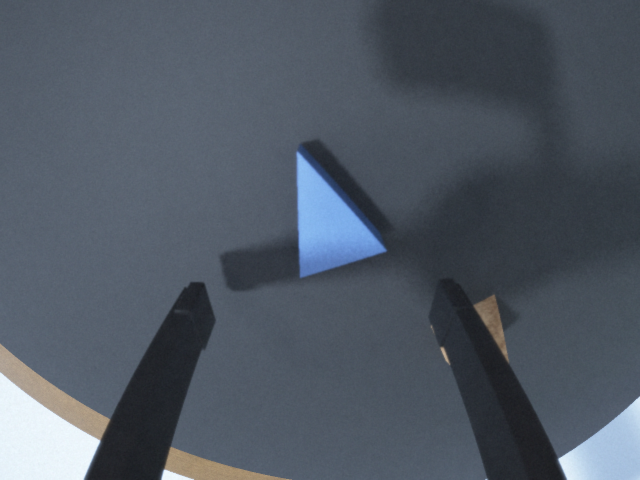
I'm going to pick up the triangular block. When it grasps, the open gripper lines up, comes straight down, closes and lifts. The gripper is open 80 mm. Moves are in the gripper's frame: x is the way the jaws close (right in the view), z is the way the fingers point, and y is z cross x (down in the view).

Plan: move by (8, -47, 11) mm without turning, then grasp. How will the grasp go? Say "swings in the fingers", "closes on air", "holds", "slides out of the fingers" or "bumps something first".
holds

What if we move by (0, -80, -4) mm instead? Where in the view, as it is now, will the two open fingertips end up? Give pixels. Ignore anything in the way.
(159, 61) and (476, 56)

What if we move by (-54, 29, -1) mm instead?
(126, 342) and (288, 357)
